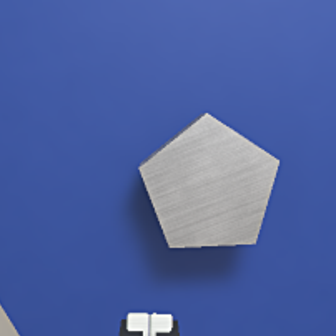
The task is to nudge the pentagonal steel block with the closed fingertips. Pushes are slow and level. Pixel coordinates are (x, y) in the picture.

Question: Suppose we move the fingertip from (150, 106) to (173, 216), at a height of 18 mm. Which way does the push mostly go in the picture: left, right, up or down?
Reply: down

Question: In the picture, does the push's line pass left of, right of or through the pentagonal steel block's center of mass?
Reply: Left of it

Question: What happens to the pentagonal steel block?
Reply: It slides, and turns counterclockwise by about 50° (seen from above).
